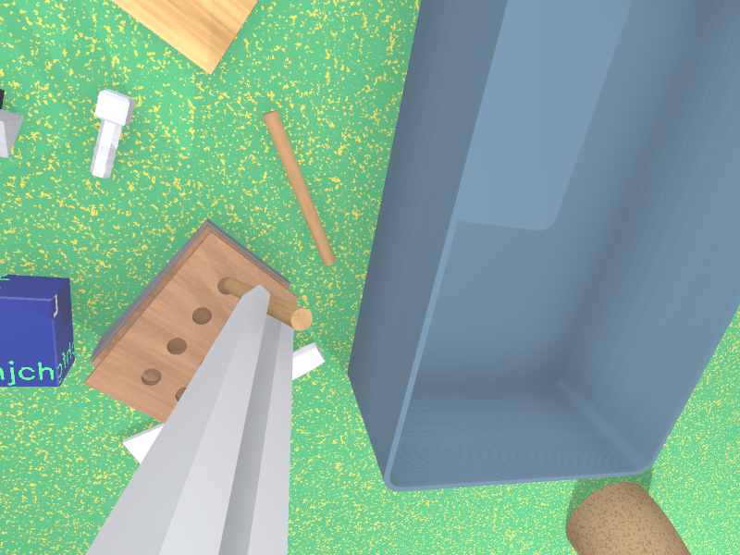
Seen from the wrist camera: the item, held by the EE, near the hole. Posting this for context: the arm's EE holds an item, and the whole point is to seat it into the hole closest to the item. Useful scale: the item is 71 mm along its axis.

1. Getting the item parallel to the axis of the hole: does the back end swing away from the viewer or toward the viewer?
away
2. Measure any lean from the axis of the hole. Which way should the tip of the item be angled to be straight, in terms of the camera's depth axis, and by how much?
Toward the camera, 4°
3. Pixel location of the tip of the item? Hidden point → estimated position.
(231, 285)
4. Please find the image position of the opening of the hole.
(227, 285)
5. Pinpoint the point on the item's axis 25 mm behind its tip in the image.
(250, 294)
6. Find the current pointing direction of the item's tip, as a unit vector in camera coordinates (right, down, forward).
[-0.52, -0.11, 0.85]
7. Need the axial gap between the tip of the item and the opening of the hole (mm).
0.9
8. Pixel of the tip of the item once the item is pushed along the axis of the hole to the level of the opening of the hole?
(231, 284)
